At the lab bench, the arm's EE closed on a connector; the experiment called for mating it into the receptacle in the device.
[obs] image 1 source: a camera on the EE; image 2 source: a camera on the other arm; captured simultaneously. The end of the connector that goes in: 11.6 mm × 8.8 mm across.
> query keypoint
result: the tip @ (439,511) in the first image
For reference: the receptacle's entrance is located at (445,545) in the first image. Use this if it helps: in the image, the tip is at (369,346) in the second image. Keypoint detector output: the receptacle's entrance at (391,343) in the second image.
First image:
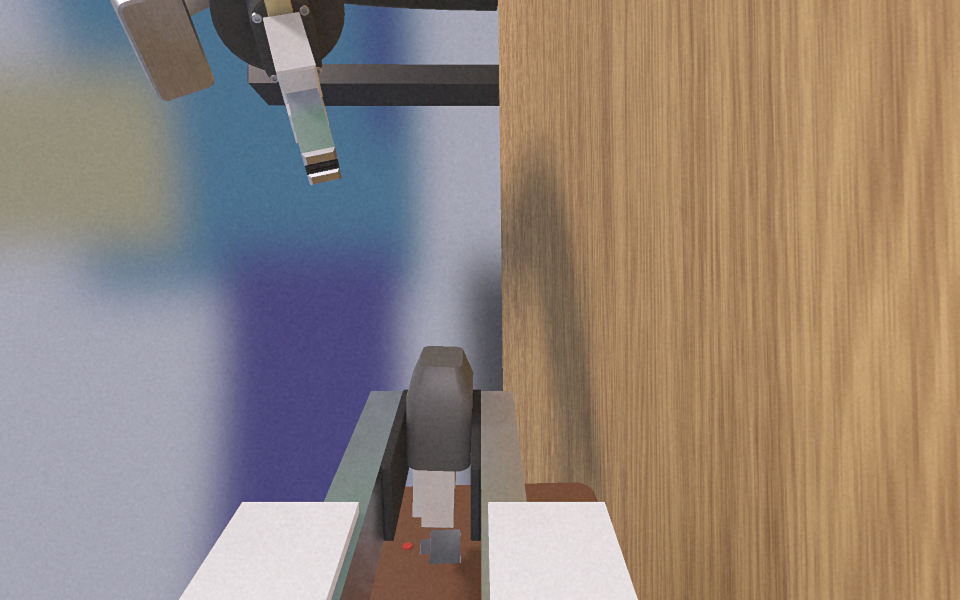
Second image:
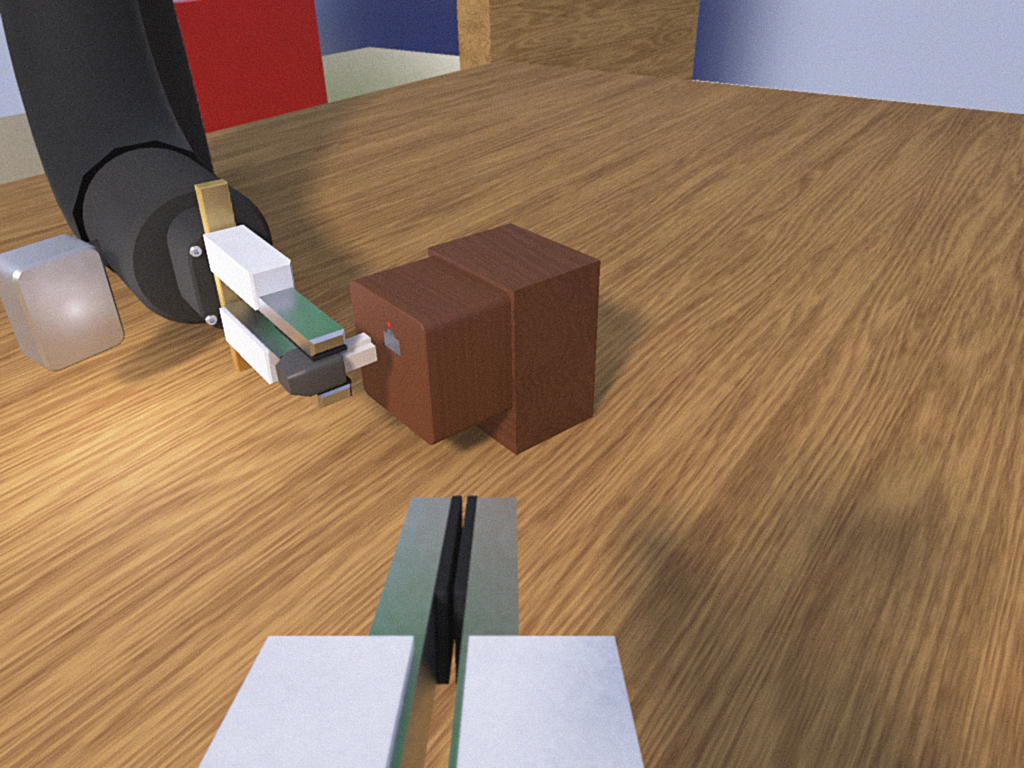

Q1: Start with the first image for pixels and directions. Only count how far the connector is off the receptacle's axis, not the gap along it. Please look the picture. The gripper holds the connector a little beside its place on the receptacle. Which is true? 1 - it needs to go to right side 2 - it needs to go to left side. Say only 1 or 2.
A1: 1
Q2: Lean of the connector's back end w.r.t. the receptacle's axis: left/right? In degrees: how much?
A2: 2° right
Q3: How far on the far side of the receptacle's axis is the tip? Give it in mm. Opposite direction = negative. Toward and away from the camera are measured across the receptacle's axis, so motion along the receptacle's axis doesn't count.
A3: -1.1
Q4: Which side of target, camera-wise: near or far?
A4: Near.
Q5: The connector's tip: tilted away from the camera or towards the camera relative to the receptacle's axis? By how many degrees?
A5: 1° away
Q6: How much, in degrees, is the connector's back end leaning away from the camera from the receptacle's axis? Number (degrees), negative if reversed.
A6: -1
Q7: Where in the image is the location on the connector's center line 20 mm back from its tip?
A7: (440,428)
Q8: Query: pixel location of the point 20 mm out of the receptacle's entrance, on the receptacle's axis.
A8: (443,465)
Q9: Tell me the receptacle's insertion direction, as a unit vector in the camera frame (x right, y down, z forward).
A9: [0.00, 0.97, 0.26]
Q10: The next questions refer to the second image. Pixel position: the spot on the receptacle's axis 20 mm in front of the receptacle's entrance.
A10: (347,359)
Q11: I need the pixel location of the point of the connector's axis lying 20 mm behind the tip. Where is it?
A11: (322,364)
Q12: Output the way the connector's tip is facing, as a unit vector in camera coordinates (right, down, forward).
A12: [0.79, -0.36, 0.50]
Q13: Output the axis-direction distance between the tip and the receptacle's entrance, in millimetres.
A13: 9.5
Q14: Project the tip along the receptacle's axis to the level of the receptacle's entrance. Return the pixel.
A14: (390,339)
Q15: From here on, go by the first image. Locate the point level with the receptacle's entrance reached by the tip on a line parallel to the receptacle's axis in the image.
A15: (439,549)
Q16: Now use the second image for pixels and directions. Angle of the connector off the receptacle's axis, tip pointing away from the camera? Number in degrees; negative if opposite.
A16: -2
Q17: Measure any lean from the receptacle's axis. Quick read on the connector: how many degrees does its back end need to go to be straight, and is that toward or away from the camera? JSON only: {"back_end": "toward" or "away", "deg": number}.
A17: {"back_end": "toward", "deg": 2}
